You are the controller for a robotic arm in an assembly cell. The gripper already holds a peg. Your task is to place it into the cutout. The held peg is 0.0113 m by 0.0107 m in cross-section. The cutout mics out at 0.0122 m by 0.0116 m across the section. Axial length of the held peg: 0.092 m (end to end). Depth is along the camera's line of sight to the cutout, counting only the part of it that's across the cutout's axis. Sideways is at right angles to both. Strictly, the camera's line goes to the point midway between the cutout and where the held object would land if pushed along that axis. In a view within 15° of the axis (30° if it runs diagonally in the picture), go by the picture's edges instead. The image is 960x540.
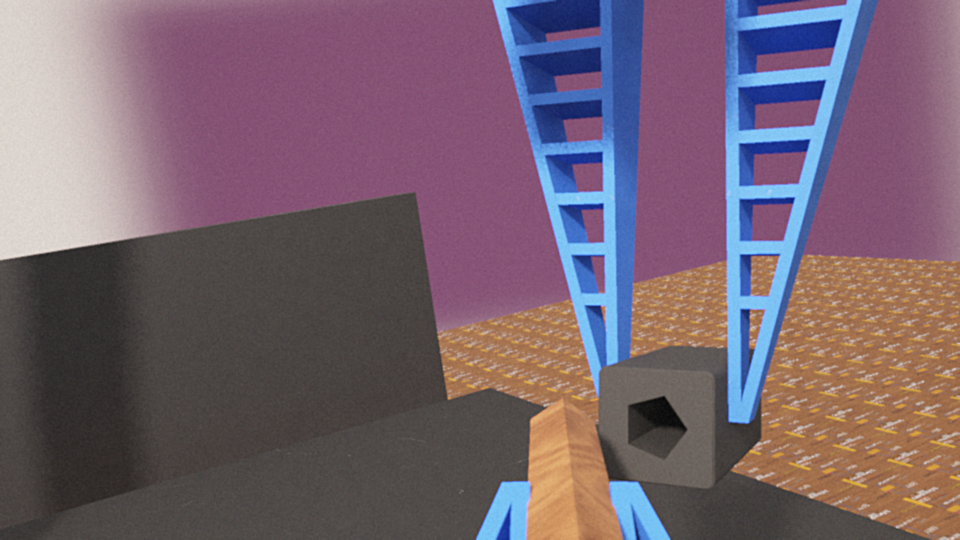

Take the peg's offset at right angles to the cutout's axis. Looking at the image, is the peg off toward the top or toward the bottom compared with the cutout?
It's off toward the top of the image.
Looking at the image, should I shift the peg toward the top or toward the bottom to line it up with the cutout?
Shift it toward the bottom of the image.
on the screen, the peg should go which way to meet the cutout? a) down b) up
a
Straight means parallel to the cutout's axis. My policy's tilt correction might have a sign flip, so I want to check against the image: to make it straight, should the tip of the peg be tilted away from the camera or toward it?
The tip should be tilted toward the camera.
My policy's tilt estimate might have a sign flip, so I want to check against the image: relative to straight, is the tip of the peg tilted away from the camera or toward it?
The tip is tilted away from the camera.
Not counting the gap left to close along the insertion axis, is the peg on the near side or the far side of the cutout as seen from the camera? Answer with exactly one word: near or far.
far
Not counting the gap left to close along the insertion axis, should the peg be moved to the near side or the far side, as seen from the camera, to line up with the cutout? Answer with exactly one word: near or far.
near
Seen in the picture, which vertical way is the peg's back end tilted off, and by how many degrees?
Down, 15°
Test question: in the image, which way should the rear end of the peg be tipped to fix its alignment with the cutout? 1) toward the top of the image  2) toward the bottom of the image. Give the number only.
1
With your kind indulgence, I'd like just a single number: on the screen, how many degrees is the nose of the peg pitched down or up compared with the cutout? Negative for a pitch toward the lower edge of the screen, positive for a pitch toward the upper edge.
+15°
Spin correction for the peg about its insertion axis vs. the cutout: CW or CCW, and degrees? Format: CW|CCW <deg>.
CW 16
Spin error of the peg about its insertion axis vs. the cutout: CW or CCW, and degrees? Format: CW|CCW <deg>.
CCW 16
